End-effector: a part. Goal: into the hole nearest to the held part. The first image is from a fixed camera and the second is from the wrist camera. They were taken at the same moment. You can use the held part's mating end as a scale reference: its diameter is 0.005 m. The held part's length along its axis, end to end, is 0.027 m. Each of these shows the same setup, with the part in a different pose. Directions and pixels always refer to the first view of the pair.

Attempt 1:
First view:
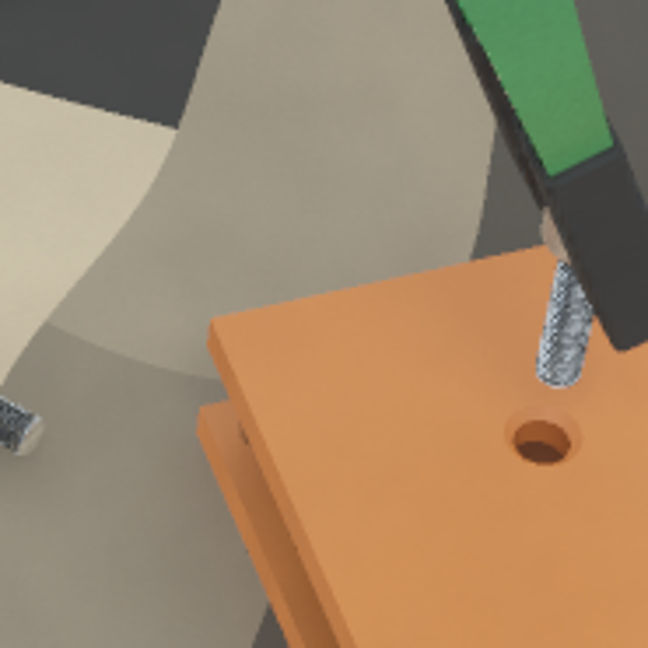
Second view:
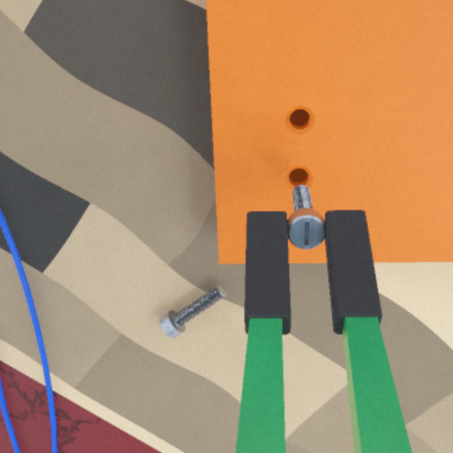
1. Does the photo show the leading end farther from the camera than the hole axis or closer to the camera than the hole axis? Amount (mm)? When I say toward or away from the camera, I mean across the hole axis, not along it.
0.0 mm
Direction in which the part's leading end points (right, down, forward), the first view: [0.01, 0.60, 0.80]

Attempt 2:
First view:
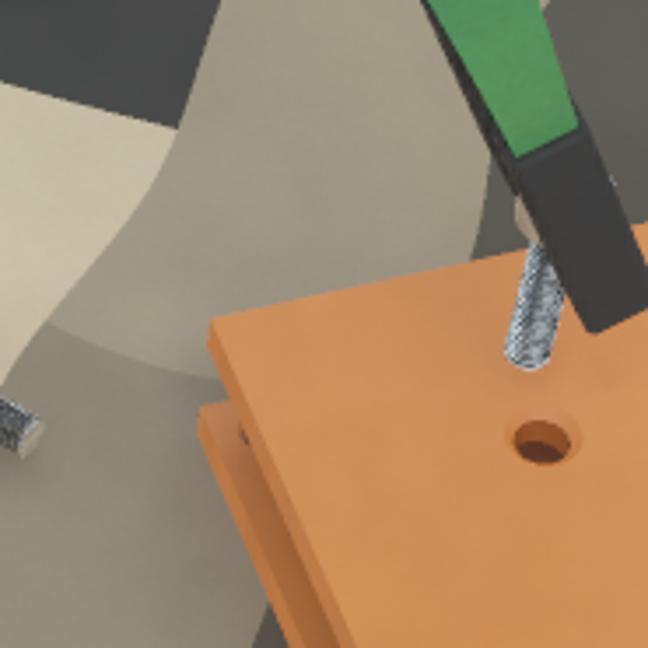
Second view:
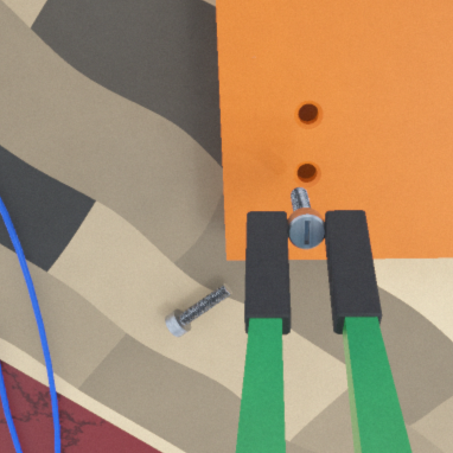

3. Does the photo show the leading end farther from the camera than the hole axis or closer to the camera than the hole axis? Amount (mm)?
1.5 mm farther
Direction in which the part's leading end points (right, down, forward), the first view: [-0.01, 0.59, 0.81]

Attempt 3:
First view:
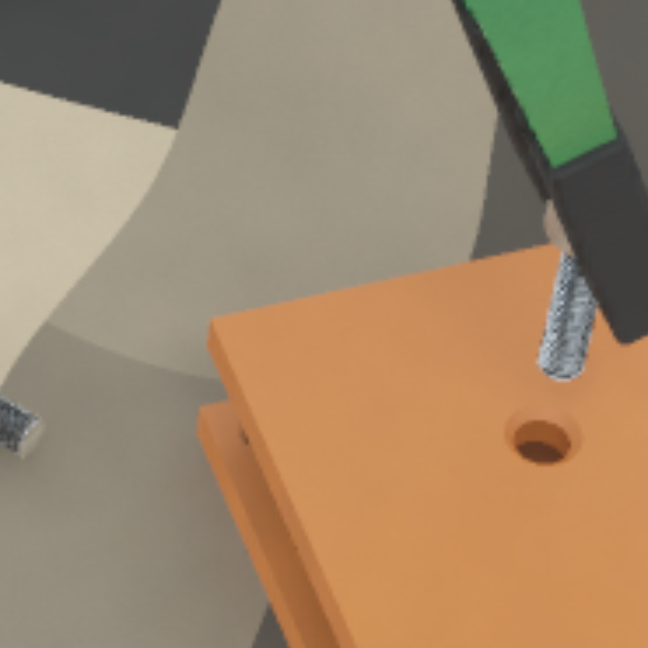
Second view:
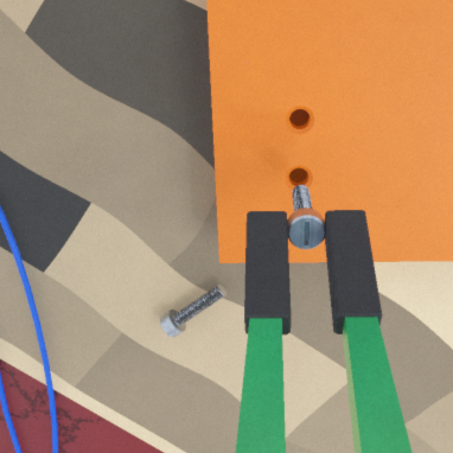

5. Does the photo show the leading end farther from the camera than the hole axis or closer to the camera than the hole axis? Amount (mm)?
0.3 mm farther
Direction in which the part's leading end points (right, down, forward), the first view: [0.01, 0.60, 0.80]
